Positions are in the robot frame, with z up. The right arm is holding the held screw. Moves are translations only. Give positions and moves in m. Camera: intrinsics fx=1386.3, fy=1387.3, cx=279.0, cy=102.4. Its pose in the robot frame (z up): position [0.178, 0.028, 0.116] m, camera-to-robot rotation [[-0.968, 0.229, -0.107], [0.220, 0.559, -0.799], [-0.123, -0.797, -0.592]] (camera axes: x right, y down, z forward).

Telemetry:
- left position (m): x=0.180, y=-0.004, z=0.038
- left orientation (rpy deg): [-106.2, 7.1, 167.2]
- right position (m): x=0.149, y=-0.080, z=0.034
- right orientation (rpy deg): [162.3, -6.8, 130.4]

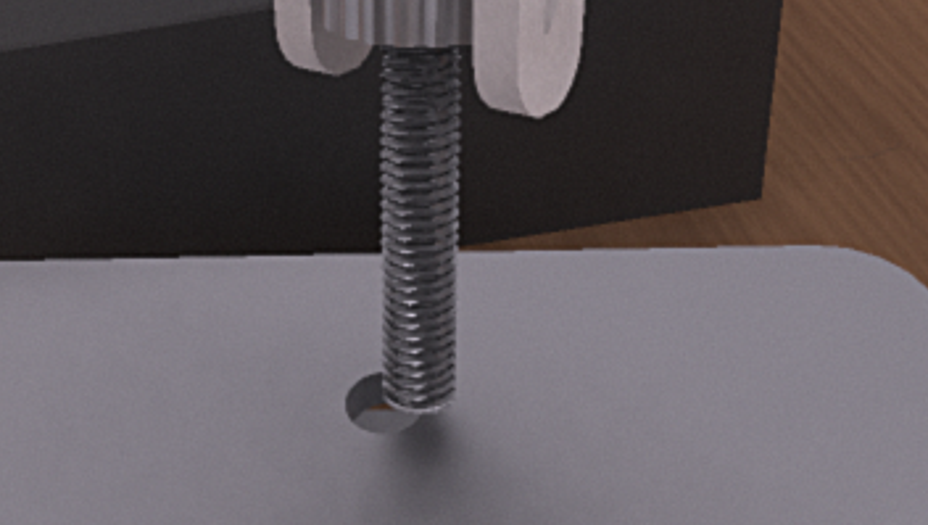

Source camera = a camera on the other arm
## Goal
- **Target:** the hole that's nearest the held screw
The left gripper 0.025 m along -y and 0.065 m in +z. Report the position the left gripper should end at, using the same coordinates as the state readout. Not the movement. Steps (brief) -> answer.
Now at x=0.180, y=-0.004, z=0.038
Move by x=0.000, y=-0.025, z=0.065
x: 0.180 + 0.000 = 0.180
y: -0.004 - 0.025 = -0.029
z: 0.038 + 0.065 = 0.103
Answer: x=0.180, y=-0.029, z=0.103
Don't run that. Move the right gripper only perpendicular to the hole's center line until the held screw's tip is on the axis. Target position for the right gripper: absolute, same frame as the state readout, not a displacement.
x=0.152, y=-0.084, z=0.034
